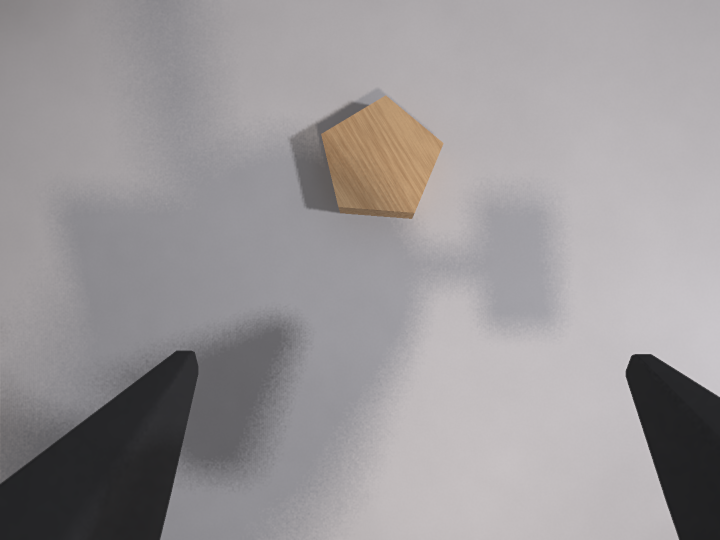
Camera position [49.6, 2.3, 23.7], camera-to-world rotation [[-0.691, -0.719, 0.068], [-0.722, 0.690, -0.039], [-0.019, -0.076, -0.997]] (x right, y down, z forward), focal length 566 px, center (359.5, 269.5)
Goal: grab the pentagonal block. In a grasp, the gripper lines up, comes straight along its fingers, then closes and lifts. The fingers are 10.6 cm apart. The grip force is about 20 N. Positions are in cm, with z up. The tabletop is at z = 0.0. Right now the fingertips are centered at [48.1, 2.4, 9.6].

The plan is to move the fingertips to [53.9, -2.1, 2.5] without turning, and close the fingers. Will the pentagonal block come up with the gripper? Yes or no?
No
